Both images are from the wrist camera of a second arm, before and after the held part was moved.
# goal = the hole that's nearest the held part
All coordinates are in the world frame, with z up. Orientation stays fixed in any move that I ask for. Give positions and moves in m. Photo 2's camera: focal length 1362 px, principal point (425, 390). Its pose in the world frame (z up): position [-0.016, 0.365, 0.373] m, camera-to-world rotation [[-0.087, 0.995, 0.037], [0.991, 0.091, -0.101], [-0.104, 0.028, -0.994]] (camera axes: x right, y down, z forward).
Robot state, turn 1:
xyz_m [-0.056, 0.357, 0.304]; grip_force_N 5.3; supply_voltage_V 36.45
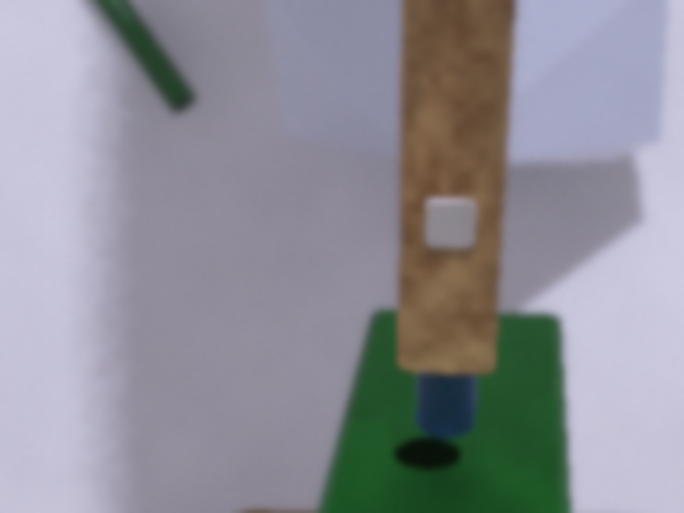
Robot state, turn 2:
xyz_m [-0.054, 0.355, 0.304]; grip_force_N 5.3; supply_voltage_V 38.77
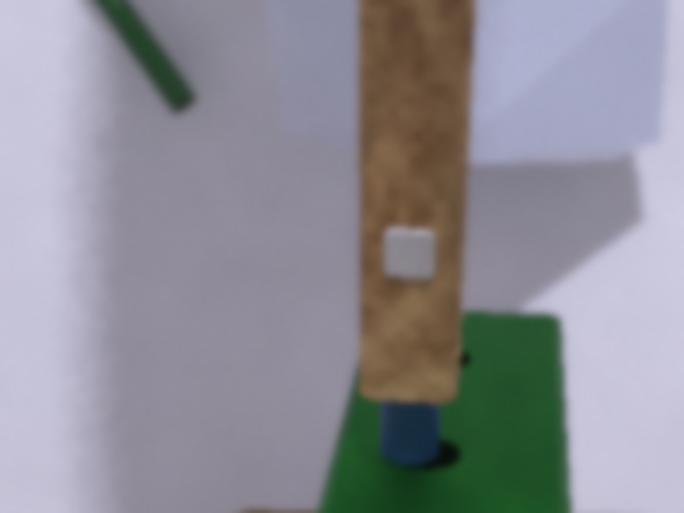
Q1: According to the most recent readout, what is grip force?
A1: 5.3 N
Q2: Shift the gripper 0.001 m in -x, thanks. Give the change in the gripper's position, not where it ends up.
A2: [-0.001, 0.000, 0.000]
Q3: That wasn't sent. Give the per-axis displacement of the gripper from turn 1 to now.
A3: [0.002, -0.002, 0.000]
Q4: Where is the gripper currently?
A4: [-0.054, 0.355, 0.304]
